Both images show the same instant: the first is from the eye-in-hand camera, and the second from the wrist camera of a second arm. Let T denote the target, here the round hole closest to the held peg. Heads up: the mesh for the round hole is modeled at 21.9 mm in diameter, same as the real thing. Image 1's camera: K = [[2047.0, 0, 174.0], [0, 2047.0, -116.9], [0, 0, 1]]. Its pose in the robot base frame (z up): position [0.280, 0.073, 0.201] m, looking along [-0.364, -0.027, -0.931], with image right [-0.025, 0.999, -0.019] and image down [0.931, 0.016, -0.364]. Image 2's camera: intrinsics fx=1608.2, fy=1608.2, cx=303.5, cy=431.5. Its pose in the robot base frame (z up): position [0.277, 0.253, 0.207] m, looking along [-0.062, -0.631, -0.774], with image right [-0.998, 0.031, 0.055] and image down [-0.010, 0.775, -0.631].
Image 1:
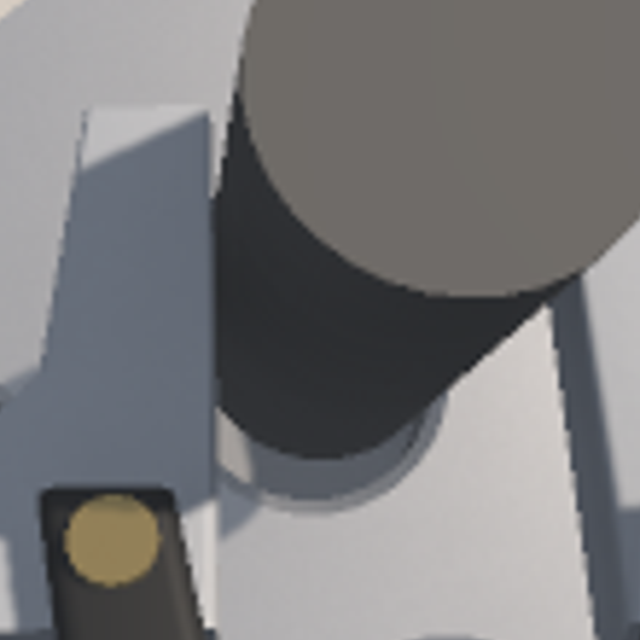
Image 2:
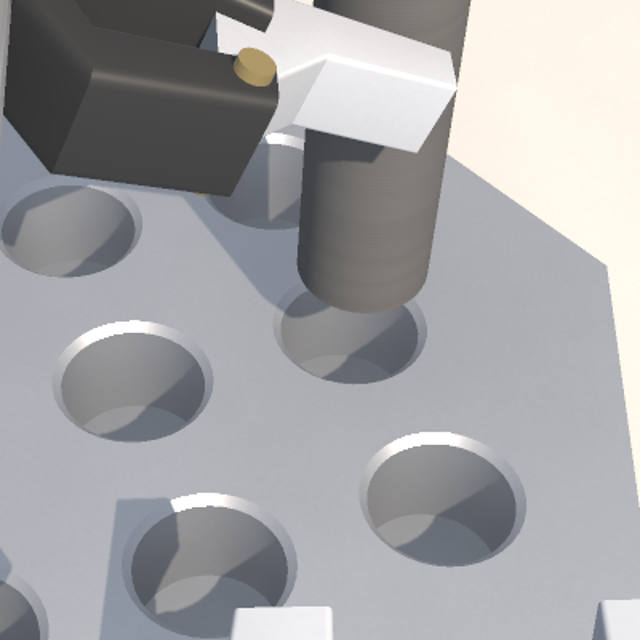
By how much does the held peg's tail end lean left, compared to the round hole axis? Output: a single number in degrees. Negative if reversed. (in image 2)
0
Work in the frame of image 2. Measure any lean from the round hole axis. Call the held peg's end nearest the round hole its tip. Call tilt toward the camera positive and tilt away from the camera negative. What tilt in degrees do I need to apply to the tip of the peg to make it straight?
+2°
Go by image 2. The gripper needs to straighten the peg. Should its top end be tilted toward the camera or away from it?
away
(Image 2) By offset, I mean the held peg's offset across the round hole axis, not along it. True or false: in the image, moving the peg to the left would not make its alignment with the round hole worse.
True
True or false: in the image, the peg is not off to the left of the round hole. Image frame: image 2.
True
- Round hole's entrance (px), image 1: x=308, y=367
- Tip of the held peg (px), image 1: x=318, y=331
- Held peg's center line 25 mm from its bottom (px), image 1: x=348, y=277
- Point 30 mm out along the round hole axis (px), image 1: x=325, y=307
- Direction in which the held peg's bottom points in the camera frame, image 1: [-0.02, 0.35, 0.93]
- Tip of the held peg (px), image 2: x=362, y=264
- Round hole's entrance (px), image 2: x=350, y=325
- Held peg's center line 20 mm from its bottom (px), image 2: x=373, y=166
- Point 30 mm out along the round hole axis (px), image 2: x=366, y=183
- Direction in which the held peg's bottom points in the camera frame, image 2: [-0.05, 0.60, 0.80]
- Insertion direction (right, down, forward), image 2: [-0.05, 0.63, 0.77]
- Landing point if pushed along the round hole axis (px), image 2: x=355, y=327
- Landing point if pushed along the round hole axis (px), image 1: x=310, y=357
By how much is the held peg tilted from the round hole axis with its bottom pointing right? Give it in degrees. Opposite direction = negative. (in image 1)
-2
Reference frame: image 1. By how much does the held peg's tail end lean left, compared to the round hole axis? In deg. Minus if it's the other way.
-2
